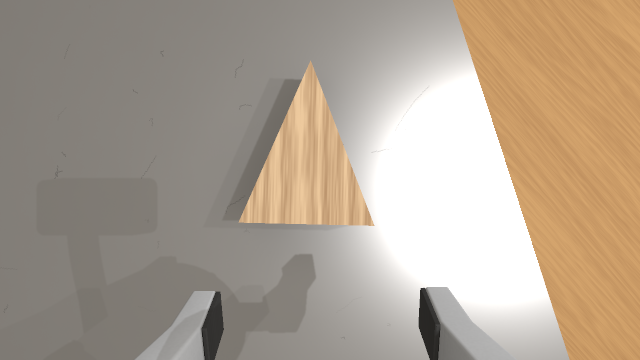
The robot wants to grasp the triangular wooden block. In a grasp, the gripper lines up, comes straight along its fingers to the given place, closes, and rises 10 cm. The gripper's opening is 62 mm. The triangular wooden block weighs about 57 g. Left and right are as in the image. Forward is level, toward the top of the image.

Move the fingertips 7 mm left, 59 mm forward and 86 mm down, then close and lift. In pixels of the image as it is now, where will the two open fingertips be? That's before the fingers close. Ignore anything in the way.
[243, 152] and [367, 150]

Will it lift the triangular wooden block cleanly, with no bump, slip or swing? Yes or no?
Yes

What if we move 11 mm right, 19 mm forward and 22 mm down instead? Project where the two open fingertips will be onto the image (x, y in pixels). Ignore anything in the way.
[265, 244] and [436, 241]

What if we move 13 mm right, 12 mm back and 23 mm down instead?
[271, 327] and [442, 324]

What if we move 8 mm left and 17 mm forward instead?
[198, 257] and [394, 254]

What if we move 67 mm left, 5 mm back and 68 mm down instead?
[105, 285] and [241, 283]

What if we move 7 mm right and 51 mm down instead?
[263, 282] and [409, 279]
